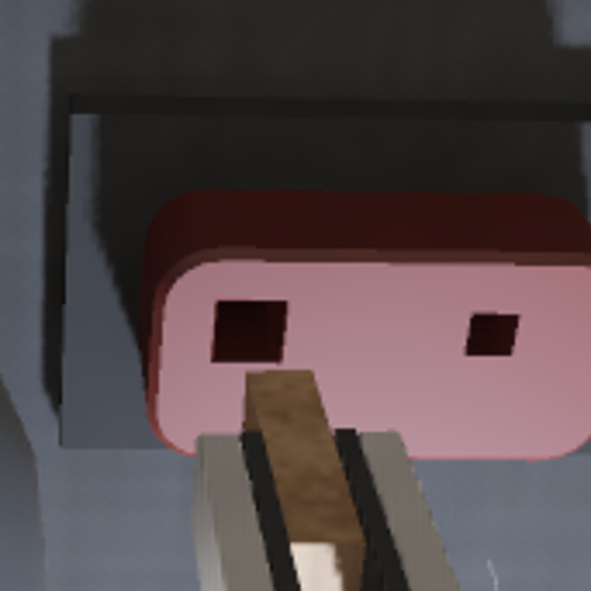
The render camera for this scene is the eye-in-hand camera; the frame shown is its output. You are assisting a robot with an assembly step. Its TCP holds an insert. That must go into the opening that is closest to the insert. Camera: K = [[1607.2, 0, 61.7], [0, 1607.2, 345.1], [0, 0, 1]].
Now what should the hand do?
Shift the insert 1 mm to the left and 1 mm toward the viewer. Then guide it straight in.
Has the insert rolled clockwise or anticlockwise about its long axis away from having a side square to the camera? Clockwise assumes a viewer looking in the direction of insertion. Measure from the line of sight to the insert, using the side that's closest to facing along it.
clockwise
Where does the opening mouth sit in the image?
[249, 332]
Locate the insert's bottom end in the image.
[277, 398]
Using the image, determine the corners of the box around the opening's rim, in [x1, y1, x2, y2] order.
[211, 300, 287, 362]
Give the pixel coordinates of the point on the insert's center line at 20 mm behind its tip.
[305, 507]
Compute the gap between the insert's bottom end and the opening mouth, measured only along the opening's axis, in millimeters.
13
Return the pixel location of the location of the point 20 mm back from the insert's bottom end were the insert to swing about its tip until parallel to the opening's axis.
[305, 507]
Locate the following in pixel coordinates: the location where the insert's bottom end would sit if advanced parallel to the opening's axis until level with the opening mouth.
[261, 340]
